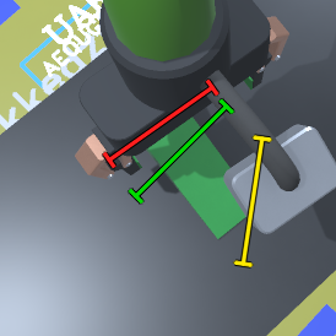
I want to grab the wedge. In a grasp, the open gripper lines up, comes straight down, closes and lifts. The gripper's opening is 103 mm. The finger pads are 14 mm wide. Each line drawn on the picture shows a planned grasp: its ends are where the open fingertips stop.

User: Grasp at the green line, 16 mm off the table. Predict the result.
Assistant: It's held firmly, and lifts cleanly.
